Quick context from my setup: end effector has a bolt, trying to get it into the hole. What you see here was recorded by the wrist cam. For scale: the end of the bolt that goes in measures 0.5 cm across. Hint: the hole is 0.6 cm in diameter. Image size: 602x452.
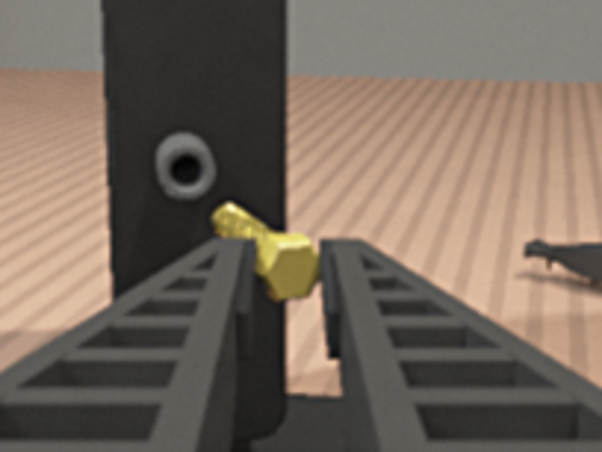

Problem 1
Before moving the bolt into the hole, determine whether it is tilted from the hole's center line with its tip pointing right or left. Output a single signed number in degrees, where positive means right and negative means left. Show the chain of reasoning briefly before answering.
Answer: Tip at (228, 221)
20 mm back along its center line: (273, 255)
If it were straight, that would be at (242, 255)
The difference has a component of 31.0 px right
At about 7.42 px/mm, that's 31.0 / 7.42 = 4.2 mm
Its rear end leans asin(4.2 / 20) = 12° that way, so its tip points left
Final answer: -12
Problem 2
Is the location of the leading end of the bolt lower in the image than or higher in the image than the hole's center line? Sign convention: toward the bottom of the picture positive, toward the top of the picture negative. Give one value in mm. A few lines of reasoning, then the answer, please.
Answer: Tip at (228, 221), hole at (186, 172)
Gap along the axis ≈ 36.6 mm
Pushed straight in, it lands at (209, 174)
Its miss has a component of 2.6 px toward the bottom of the picture
Scale that way ≈ 5.53 px/mm
Offset = 2.6 / 5.53 = 0.5 mm
Final answer: 0.5
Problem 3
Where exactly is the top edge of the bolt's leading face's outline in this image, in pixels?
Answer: (228, 205)
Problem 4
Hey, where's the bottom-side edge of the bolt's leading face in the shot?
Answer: (228, 237)
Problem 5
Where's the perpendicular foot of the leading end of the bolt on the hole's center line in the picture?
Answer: (201, 219)
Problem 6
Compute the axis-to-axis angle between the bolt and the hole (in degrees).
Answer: 12
